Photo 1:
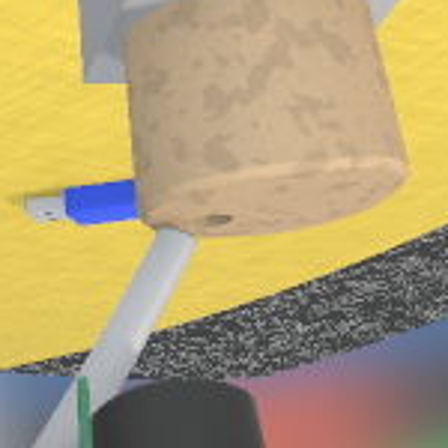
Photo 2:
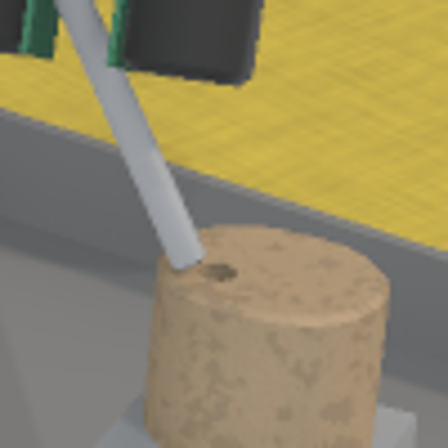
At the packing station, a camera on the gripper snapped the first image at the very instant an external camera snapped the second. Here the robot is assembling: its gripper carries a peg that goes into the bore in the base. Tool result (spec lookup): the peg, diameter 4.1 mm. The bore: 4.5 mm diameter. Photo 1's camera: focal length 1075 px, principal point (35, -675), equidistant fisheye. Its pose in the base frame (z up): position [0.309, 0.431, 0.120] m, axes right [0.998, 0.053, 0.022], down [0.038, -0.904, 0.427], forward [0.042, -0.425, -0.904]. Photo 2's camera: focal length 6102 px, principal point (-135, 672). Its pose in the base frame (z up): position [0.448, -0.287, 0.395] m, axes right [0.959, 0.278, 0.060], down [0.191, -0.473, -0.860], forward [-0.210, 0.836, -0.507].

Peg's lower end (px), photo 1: (179, 234)
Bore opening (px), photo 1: (210, 221)
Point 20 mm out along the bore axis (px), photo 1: (232, 404)
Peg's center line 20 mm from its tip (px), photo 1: (87, 401)
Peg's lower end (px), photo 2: (190, 263)
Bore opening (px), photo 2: (217, 272)
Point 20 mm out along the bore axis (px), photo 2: (233, 111)
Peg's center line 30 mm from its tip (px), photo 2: (85, 27)
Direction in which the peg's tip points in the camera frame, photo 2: [0.41, 0.85, 0.33]
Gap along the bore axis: 0.9 mm
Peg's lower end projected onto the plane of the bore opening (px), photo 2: (190, 270)
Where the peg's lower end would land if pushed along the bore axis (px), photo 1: (178, 226)

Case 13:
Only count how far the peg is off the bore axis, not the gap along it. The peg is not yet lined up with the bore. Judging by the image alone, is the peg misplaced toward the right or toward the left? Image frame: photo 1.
Toward the left

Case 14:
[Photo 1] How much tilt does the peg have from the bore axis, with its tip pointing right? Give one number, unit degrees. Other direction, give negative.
+28

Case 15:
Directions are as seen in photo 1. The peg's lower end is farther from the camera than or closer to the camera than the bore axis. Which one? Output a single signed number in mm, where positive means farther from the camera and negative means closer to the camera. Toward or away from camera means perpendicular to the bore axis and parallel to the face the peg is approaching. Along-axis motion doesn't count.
+0.2
